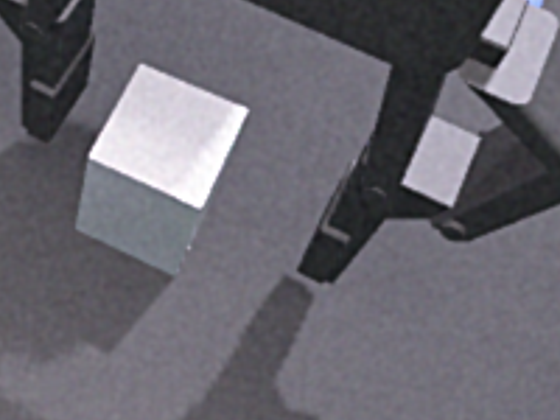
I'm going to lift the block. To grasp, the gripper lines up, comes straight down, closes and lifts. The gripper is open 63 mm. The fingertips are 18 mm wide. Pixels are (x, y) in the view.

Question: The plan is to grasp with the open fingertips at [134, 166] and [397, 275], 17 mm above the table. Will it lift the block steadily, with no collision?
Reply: No
